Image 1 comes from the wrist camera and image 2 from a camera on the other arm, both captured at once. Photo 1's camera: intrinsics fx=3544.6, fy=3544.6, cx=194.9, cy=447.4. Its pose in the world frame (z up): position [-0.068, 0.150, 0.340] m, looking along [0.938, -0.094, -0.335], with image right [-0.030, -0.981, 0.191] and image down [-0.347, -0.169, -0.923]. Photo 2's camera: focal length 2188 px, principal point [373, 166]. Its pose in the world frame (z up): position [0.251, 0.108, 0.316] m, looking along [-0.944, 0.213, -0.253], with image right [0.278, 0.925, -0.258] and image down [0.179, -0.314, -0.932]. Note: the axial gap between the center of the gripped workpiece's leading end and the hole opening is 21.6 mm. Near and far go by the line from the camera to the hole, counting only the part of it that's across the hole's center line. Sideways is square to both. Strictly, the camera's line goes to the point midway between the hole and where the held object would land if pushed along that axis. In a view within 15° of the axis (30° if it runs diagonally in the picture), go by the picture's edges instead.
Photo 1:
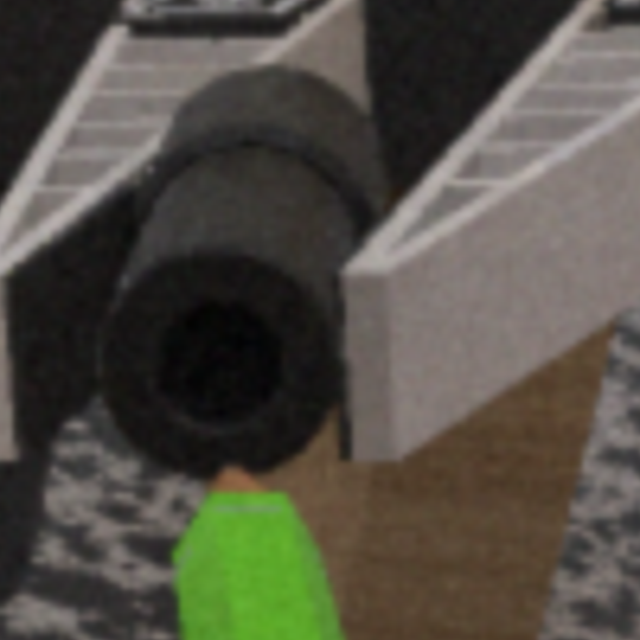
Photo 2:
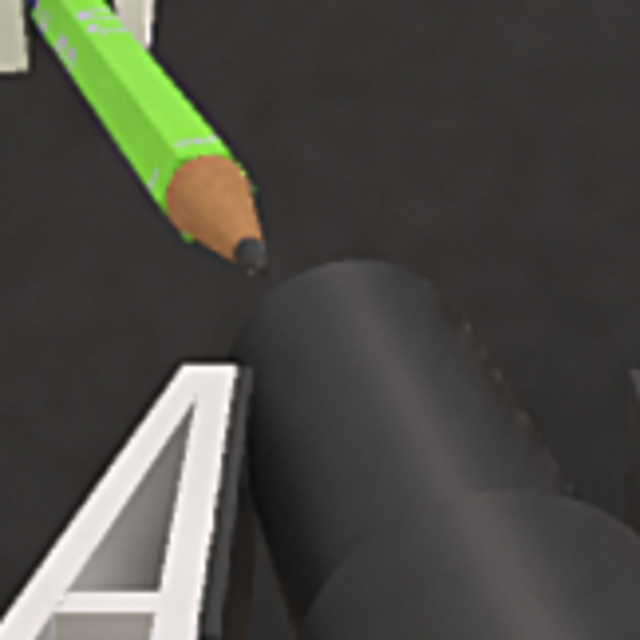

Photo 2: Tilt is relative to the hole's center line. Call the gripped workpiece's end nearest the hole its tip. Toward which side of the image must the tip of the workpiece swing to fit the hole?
Left
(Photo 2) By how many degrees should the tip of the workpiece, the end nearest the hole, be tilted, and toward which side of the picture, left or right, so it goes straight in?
6° to the left
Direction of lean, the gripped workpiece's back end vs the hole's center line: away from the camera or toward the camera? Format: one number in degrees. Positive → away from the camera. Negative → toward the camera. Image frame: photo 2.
-3
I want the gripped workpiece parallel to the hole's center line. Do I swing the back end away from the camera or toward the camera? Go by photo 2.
Away
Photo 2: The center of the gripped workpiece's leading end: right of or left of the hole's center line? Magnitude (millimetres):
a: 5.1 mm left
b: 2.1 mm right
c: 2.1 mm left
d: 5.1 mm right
c
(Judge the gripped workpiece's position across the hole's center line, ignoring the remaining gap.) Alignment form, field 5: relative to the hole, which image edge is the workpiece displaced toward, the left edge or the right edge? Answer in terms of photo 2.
Left edge
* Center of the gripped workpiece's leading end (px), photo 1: [230, 470]
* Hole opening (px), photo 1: [218, 366]
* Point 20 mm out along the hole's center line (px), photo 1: [194, 451]
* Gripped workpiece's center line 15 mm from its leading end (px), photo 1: [244, 543]
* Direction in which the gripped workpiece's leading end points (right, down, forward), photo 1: [-0.04, -0.24, 0.97]
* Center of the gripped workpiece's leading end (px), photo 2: [264, 271]
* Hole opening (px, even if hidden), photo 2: [350, 381]
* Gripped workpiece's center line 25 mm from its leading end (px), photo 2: [183, 164]
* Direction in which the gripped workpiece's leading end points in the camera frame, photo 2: [0.29, 0.29, -0.91]
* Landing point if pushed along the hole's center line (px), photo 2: [315, 395]
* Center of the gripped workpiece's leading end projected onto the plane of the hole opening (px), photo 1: [252, 376]
